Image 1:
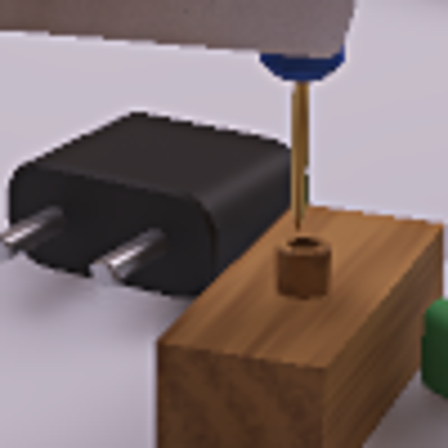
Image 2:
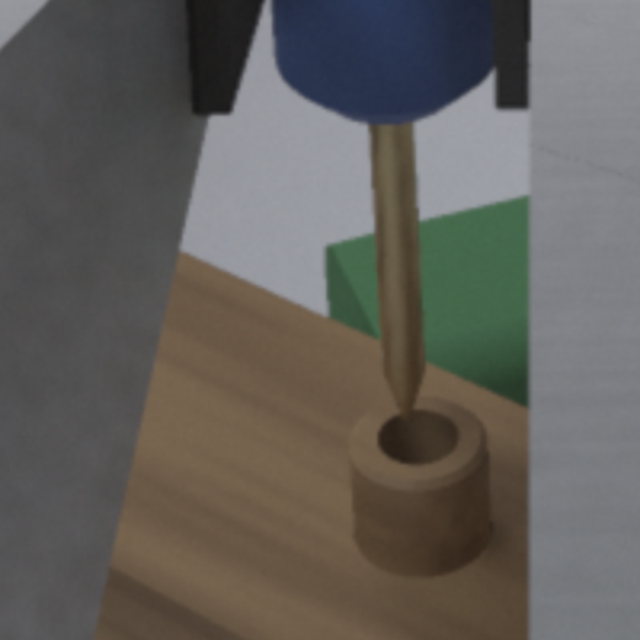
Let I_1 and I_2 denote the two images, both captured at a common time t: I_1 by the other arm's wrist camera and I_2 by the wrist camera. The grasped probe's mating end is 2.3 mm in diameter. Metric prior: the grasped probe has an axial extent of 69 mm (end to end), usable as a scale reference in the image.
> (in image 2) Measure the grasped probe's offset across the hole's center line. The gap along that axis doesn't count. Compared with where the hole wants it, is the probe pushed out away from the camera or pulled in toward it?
Pulled in

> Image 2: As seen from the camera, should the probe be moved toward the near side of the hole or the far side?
far

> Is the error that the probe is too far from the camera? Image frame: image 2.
No
